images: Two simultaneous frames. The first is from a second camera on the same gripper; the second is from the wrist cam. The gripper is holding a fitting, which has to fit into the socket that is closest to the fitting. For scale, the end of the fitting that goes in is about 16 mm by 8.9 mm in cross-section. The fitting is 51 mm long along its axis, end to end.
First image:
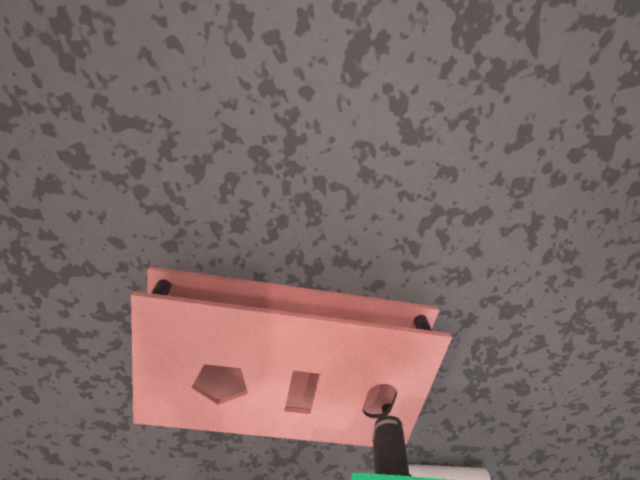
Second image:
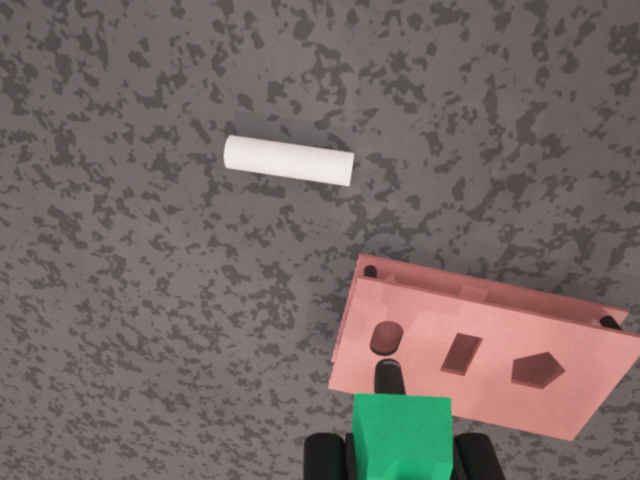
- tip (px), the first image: [387, 430]
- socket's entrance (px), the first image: [379, 401]
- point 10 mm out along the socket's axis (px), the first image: [384, 425]
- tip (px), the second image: [386, 374]
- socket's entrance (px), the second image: [386, 339]
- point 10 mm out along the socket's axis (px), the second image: [386, 358]
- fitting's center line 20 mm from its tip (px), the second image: [393, 423]
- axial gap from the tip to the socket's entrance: 1.4 cm
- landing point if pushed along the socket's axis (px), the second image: [385, 345]
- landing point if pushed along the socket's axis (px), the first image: [379, 395]

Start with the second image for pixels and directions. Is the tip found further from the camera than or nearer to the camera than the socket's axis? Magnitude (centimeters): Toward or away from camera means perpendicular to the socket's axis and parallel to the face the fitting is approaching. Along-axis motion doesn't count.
0.3 cm further

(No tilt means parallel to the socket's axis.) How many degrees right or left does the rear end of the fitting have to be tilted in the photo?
4.8° left.

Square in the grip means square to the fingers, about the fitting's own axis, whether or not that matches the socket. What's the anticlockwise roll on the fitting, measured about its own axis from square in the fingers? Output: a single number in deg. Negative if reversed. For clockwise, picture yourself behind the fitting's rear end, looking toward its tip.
-0.3

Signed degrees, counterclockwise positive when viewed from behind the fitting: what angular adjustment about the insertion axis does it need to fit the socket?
-8.9

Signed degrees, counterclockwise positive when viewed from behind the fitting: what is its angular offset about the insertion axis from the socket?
+8.9

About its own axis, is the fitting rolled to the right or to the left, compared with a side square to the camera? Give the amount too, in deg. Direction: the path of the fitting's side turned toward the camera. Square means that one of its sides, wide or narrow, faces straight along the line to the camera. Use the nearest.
11.4 degrees right

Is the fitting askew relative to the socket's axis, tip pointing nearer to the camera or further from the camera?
further
